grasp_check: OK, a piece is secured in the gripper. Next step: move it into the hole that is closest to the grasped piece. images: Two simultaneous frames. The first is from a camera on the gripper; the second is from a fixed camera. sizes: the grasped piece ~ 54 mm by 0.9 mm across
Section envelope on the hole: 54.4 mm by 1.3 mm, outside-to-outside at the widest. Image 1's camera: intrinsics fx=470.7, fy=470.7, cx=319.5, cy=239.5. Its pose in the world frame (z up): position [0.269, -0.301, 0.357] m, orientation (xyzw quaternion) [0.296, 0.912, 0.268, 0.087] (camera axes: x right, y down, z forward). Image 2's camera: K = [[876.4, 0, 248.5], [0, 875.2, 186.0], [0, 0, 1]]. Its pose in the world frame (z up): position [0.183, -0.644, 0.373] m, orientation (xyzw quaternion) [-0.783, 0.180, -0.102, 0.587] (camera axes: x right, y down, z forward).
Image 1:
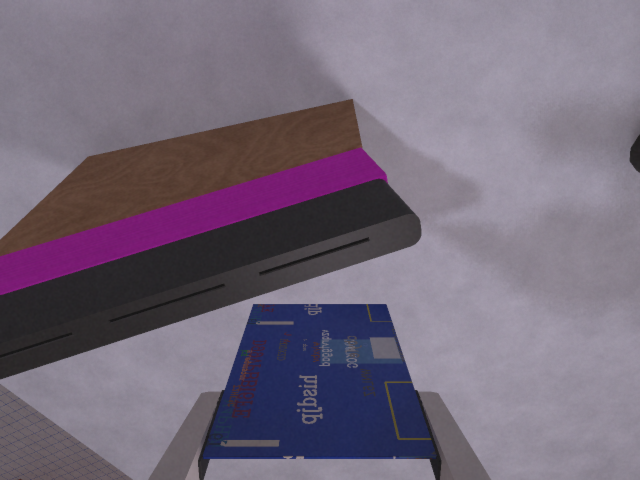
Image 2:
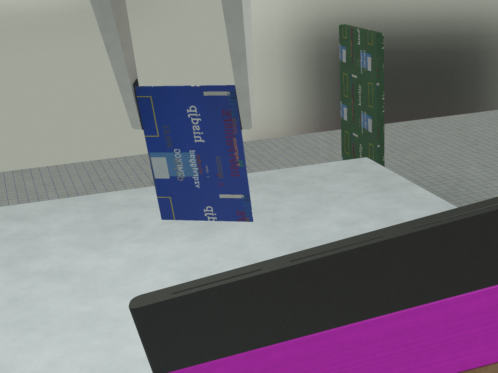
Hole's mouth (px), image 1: [314, 256]
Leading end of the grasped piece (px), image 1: [319, 304]
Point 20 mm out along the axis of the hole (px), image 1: [324, 279]
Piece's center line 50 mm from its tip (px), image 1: [319, 372]
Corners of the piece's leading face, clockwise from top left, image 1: [256, 303], [382, 303], [382, 305], [256, 305]
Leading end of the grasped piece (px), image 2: [207, 220]
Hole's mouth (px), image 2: [216, 281]
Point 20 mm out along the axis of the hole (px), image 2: [206, 250]
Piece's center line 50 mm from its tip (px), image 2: [194, 145]
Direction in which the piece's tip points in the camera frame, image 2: [0.11, 0.83, 0.54]
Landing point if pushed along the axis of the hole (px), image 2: [226, 280]
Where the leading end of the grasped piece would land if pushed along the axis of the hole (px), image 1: [301, 256]

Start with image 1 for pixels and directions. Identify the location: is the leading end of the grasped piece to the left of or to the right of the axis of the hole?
Left

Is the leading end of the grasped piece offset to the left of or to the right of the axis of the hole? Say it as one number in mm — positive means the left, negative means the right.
5.9

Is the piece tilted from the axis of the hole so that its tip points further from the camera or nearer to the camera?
Further

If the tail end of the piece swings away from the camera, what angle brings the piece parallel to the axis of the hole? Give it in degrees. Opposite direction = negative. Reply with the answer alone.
17

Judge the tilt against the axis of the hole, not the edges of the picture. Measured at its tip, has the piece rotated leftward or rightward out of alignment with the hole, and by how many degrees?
Rightward, 8°

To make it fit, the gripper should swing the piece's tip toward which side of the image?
Left

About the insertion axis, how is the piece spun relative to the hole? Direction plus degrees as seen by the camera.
CW 14°

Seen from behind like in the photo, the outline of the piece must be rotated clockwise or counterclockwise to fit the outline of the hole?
counterclockwise

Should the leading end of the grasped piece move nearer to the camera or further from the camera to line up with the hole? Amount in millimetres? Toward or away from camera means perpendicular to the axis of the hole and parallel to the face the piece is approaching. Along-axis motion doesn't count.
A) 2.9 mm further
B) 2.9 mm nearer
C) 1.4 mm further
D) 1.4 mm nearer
A

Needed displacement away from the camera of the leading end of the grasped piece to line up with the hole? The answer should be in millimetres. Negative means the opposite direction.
2.9
